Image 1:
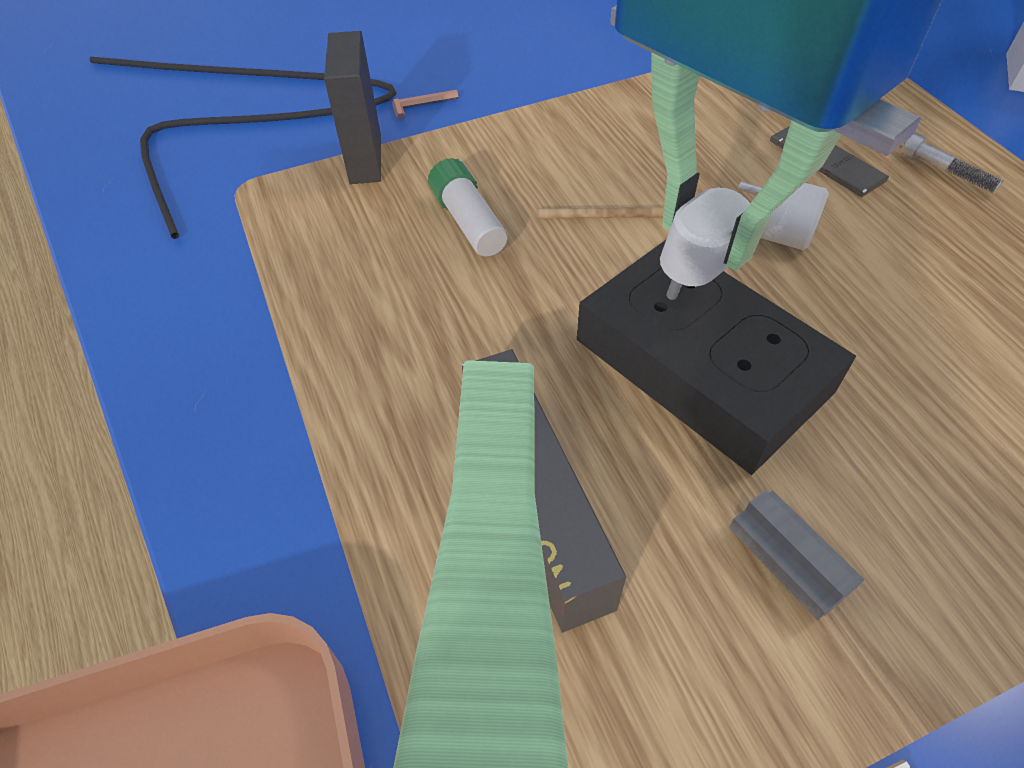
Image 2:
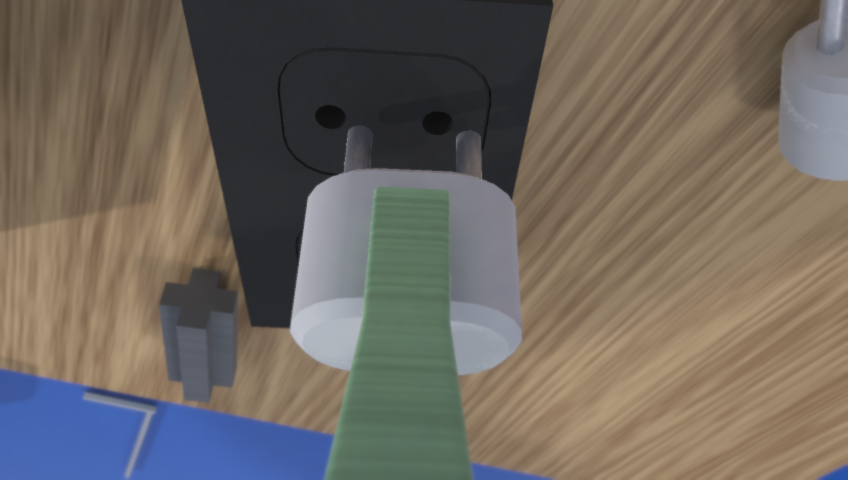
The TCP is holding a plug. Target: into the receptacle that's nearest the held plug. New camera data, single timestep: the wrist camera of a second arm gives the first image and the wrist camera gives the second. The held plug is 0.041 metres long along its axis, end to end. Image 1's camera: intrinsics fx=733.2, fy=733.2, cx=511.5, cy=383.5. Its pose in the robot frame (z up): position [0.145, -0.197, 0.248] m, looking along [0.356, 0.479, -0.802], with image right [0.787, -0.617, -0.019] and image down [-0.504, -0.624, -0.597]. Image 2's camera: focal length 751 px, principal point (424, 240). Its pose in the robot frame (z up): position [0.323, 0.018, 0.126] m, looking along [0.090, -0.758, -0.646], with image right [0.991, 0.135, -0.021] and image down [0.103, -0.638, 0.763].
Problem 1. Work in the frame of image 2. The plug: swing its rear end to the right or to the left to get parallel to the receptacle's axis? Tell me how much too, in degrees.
0°

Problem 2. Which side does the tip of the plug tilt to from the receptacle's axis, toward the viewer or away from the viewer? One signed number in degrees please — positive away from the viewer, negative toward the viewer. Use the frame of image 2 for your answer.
-7

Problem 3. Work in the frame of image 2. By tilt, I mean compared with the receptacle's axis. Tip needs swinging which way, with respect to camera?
Away from the camera.

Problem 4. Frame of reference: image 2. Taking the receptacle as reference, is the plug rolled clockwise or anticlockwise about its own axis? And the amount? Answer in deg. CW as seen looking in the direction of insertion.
1° anticlockwise

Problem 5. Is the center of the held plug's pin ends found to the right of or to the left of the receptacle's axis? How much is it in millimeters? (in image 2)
5 mm right

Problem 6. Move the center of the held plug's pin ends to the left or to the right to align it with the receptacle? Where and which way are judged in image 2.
Left
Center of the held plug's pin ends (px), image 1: (686, 284)
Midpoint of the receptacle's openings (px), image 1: (675, 295)
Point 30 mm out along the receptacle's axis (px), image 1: (688, 240)
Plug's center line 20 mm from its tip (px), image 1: (699, 251)
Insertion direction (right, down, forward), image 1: [0.02, 0.60, 0.80]
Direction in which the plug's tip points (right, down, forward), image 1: [-0.07, 0.52, 0.85]
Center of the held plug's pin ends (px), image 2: (414, 134)
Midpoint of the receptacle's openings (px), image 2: (384, 120)
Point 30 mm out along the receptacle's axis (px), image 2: (373, 250)
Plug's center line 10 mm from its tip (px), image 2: (412, 179)
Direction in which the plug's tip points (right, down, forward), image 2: [0.02, -0.84, 0.55]
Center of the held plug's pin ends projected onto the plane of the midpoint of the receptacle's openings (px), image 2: (415, 124)
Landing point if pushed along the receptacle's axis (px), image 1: (685, 289)

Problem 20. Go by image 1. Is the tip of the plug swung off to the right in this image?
No.

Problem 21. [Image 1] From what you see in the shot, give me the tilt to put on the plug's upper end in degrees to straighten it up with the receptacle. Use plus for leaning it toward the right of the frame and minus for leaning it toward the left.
-6°
